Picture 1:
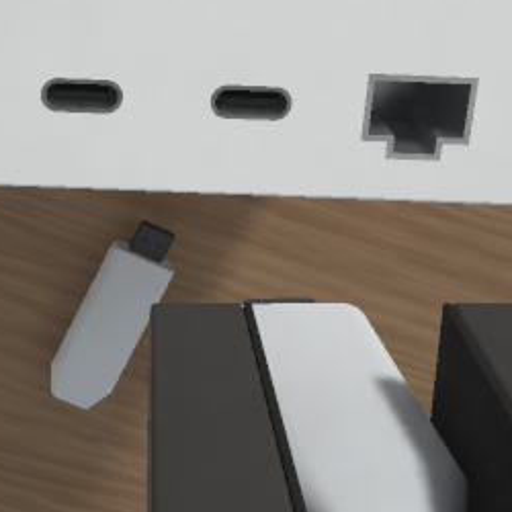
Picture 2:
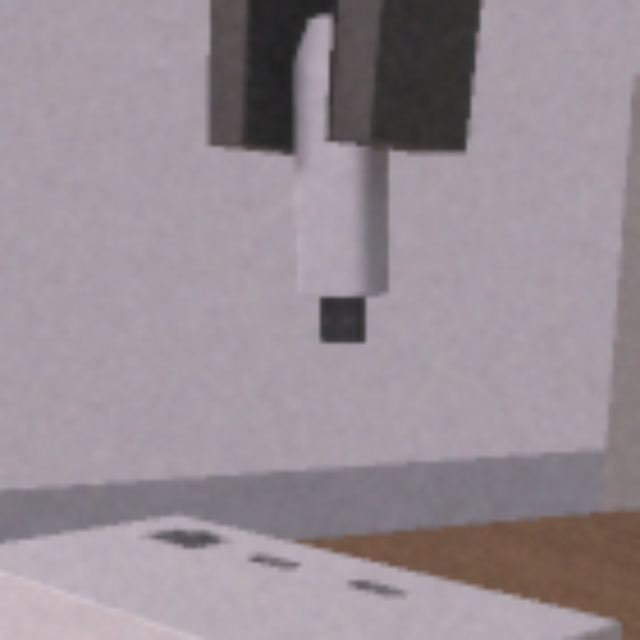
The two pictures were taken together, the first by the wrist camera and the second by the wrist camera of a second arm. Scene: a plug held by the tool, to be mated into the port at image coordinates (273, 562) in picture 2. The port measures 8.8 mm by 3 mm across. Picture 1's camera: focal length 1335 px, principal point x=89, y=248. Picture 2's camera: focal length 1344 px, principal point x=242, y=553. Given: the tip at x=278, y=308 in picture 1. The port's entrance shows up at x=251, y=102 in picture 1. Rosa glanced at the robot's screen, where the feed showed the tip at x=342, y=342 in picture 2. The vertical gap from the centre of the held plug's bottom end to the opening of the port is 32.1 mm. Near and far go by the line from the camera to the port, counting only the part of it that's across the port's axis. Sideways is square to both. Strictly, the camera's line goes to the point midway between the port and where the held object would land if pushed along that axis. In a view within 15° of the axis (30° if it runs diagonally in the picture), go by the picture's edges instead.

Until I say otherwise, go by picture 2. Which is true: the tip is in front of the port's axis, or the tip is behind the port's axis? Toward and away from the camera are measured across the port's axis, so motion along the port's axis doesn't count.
Behind
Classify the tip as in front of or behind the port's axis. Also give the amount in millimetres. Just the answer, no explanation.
9.5 mm behind
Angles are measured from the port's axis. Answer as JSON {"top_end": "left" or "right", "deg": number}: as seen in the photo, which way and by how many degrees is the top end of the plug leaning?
{"top_end": "left", "deg": 2}
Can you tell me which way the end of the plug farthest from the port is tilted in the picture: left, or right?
Left
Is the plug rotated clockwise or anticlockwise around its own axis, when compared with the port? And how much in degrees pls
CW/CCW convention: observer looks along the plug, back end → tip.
3 deg anticlockwise
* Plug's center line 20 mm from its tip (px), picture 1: x=316, y=390
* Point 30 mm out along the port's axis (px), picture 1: x=288, y=178
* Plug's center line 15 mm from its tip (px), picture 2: x=341, y=240
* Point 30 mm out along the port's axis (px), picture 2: x=277, y=360
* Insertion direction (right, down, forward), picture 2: [-0.01, 0.97, 0.23]
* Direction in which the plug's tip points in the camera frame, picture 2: [0.03, 0.97, 0.24]
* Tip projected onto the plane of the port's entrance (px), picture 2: x=336, y=549
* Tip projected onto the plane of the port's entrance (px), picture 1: x=241, y=206
